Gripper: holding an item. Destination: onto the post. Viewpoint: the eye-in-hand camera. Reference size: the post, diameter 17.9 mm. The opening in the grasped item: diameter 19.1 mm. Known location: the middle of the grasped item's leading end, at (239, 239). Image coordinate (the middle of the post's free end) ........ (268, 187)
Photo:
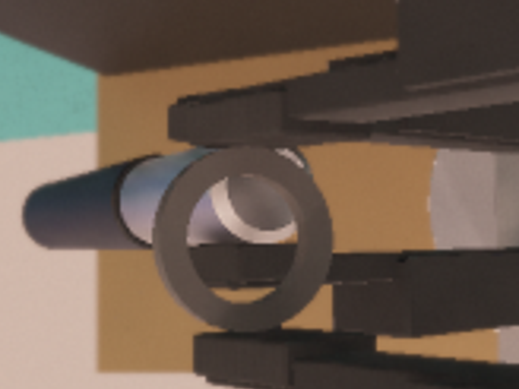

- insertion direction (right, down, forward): [-0.35, 0.00, 0.94]
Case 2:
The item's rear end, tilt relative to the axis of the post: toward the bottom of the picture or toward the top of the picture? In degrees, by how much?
0 deg
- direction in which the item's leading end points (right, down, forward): [-0.35, 0.00, 0.94]
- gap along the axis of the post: 6.1 mm
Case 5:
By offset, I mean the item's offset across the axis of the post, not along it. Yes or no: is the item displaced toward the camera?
Yes
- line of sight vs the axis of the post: 22 deg
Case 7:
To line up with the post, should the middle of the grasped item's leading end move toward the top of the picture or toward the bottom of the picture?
up
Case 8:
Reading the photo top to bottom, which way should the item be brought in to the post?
Toward the top
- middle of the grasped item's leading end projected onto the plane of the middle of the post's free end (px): (225, 239)
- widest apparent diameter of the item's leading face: 182 px
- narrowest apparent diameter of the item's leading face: 169 px
